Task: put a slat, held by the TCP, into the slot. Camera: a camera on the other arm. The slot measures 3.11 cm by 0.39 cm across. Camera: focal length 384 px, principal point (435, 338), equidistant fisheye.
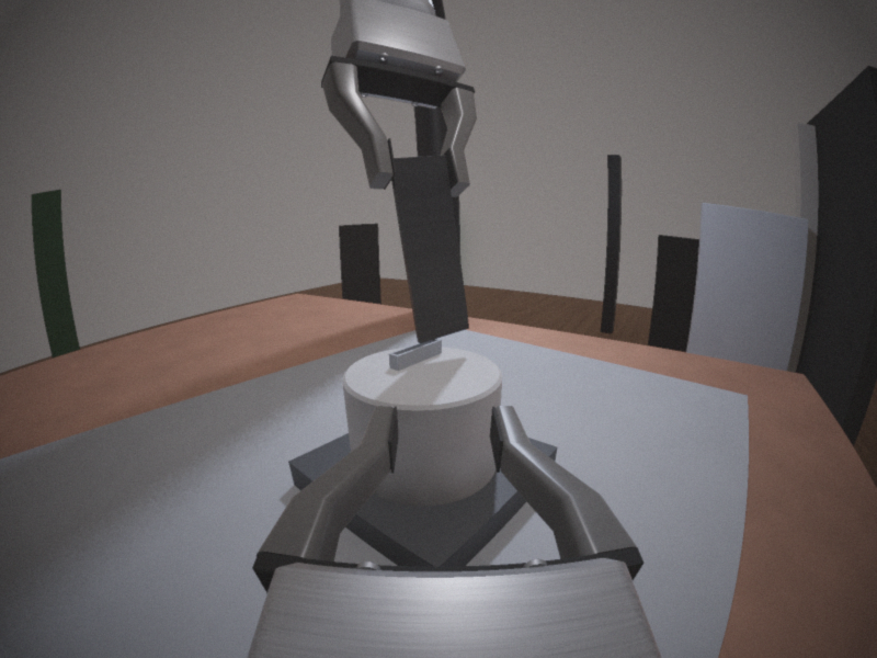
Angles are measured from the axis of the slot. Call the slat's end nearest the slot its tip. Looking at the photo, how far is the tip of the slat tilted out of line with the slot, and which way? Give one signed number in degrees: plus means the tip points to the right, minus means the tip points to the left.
8°
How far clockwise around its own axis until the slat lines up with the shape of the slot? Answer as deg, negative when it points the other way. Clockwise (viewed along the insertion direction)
-21
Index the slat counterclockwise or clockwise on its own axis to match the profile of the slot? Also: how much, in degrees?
Counterclockwise, 21°
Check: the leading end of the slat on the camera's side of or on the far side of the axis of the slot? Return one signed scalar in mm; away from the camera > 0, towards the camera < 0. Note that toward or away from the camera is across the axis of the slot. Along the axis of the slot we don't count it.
6.1
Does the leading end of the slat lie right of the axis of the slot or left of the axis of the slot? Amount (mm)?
Right, 14.5 mm
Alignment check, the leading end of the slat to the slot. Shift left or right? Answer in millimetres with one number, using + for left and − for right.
14.5
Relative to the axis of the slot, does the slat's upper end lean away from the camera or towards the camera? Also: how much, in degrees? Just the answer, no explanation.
0°
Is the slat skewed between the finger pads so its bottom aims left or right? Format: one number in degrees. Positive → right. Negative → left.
11
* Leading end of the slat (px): (444, 335)
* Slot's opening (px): (416, 346)
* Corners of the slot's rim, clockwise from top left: (391, 353), (433, 338), (438, 339), (397, 355)
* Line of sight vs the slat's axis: 73°
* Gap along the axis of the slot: 3.7 mm
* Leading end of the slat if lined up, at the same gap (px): (416, 339)
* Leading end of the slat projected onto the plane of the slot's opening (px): (444, 342)
